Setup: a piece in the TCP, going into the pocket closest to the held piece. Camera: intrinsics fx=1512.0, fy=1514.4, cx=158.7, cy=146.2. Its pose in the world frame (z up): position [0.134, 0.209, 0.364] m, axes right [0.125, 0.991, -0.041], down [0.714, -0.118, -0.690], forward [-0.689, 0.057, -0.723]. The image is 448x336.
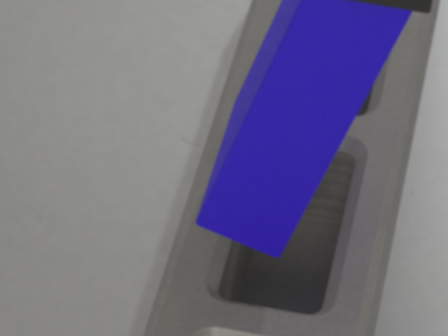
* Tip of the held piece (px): x=256, y=175
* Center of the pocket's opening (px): x=289, y=215
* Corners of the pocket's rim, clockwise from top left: x=261, y=131, x=358, y=146, x=320, y=309, x=214, y=290
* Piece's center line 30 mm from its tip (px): x=324, y=38
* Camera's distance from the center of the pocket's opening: 25.3 cm
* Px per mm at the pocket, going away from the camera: 4.5
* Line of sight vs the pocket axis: 41.1°
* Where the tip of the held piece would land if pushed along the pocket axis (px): x=255, y=209
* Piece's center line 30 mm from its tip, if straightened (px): x=257, y=39

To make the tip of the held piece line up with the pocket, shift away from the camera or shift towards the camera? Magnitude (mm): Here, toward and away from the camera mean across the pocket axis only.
Towards, 1 mm

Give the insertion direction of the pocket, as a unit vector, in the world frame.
[0.00, 0.00, -1.00]

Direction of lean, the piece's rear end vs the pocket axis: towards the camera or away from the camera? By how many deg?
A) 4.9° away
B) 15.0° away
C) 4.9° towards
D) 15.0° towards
A

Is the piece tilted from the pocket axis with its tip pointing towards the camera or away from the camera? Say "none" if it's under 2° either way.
Towards

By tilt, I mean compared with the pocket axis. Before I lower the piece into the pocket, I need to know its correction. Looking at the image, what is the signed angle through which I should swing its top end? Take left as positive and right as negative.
19.6°

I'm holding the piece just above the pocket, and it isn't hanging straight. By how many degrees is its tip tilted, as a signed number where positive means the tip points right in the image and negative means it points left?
-19.6°

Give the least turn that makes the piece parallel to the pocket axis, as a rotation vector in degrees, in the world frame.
[20, 1, 0]

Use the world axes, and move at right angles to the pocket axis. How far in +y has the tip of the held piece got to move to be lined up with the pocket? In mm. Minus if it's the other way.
5

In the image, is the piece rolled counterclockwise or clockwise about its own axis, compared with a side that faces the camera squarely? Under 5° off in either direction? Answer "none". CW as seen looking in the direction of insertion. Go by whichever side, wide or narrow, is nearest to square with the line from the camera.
Counterclockwise

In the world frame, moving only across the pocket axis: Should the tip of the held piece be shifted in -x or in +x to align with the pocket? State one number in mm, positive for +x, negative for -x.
2

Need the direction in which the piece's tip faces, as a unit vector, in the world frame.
[0.02, -0.35, -0.94]
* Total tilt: 20.2°
